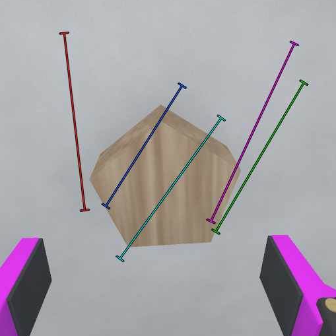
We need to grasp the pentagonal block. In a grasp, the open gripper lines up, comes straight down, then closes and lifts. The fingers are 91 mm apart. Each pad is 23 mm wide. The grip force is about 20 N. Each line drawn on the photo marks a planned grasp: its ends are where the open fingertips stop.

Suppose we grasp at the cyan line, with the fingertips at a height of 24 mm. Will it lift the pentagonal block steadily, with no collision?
Yes
